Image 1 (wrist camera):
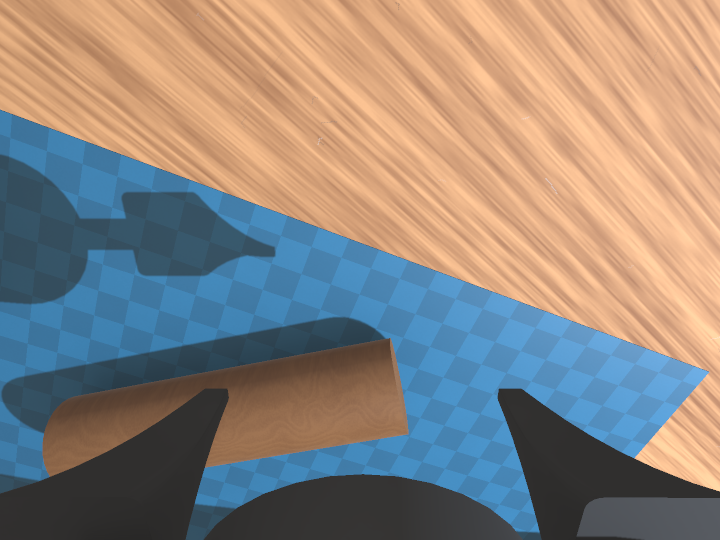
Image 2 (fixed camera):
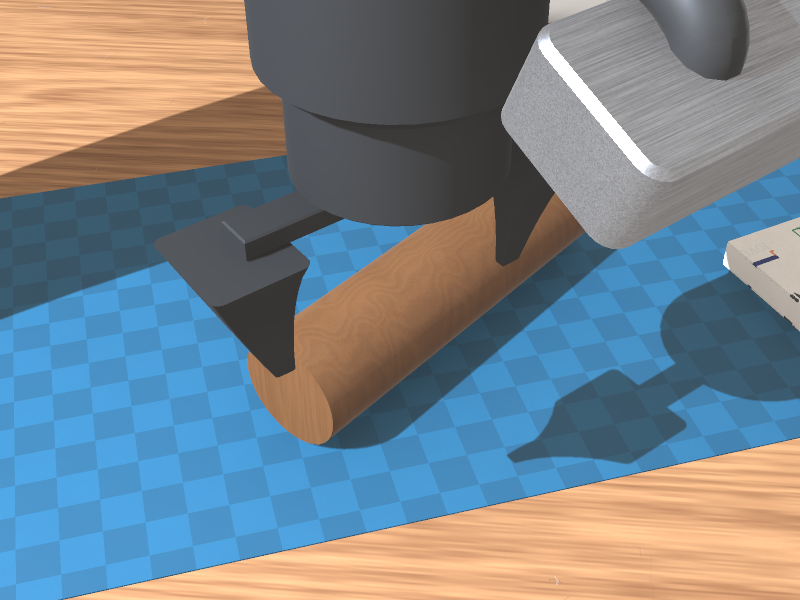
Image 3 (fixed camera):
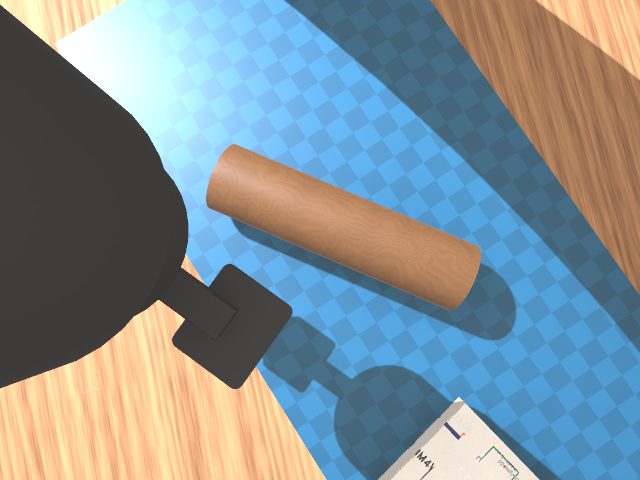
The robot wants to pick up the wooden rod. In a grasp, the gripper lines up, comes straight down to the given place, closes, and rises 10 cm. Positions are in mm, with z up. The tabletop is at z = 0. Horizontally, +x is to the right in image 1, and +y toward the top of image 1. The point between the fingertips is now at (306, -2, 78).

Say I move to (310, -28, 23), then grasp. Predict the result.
A finger catches its edge, and pushes it aside.
